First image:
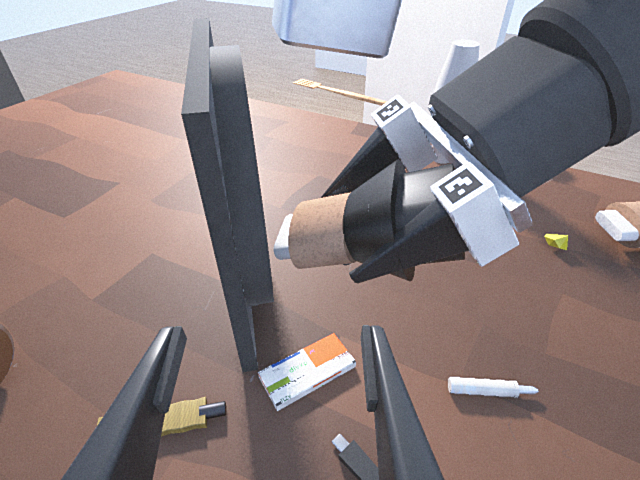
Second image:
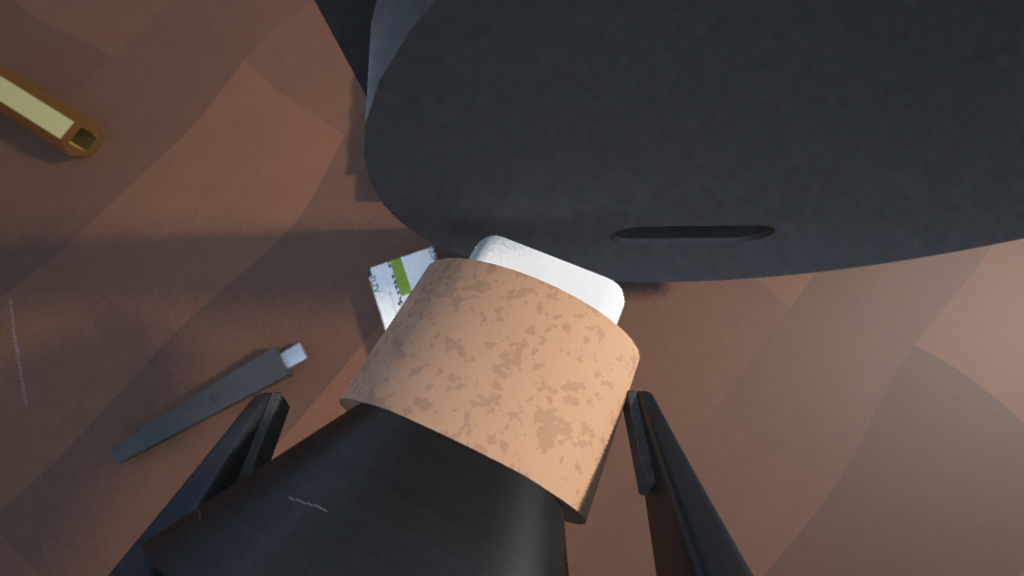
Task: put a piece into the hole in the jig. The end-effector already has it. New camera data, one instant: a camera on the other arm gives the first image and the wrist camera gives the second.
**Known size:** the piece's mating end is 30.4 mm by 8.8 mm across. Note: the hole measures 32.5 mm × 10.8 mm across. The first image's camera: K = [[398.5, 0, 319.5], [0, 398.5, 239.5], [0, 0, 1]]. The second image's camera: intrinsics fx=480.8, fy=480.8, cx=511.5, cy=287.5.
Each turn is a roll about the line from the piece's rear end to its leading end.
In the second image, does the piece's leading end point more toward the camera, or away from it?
Away
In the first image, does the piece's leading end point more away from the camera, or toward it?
Away
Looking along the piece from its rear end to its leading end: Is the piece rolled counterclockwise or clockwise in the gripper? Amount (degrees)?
Clockwise, 3°
